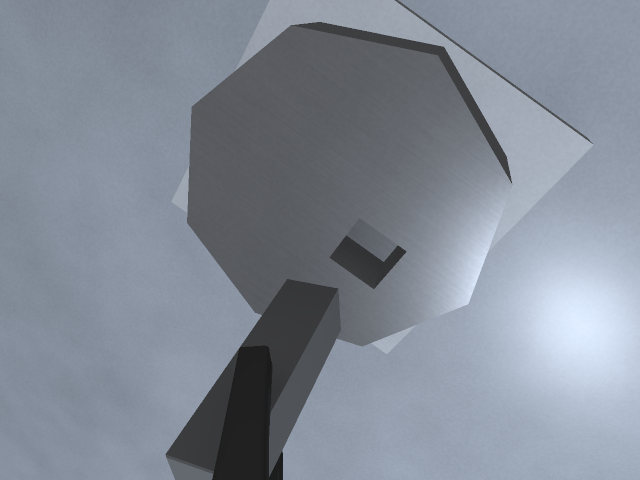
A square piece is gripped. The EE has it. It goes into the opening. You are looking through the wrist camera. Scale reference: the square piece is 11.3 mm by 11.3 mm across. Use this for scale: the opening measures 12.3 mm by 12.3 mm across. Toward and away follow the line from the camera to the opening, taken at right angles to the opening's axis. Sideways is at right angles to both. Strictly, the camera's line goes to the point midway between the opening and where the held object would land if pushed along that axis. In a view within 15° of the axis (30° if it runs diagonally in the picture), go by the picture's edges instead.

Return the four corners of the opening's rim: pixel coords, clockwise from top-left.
(359, 217), (406, 251), (373, 289), (329, 257)
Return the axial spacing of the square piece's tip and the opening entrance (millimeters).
10.0 mm
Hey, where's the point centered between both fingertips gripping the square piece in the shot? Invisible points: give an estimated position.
(262, 389)
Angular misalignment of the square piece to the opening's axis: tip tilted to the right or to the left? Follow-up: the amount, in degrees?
Right, 2°
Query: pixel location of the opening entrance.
(366, 254)
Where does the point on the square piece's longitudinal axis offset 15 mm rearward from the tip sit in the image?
(285, 354)
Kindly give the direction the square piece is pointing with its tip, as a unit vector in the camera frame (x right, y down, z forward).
[0.36, -0.53, 0.77]
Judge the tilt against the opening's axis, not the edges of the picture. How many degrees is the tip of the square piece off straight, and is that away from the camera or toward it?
10°, toward the camera
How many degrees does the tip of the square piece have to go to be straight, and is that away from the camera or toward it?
10°, away from the camera
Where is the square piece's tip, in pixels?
(314, 303)
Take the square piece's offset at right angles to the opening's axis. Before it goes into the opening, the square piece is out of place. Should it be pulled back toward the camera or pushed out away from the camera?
Pulled back
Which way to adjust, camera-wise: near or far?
Near.
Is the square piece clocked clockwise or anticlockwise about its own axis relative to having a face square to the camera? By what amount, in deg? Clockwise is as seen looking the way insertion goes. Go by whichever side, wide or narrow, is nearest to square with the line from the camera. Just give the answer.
Anticlockwise, 27°
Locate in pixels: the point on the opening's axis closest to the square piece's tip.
(357, 276)
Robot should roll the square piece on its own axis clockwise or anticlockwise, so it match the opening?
clockwise
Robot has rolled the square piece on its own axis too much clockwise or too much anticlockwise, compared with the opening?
anticlockwise
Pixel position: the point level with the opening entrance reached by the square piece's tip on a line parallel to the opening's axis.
(327, 281)
